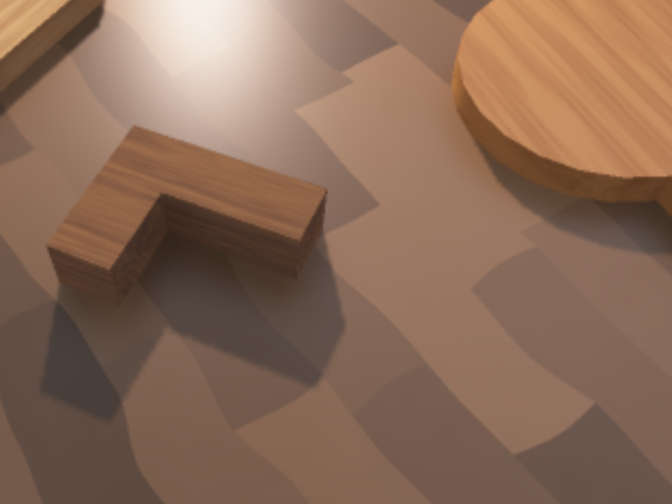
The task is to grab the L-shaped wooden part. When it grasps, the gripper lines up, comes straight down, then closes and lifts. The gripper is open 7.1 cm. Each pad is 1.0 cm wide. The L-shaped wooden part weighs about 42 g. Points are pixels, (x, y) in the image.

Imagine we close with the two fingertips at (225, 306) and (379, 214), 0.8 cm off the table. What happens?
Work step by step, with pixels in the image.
Way in: clear.
The fingers overlap it by 1.5 cm from their tips.
They meet a corner or a slope.
That's too steep for friction to hold.
Answer: It slips out as the fingers close.
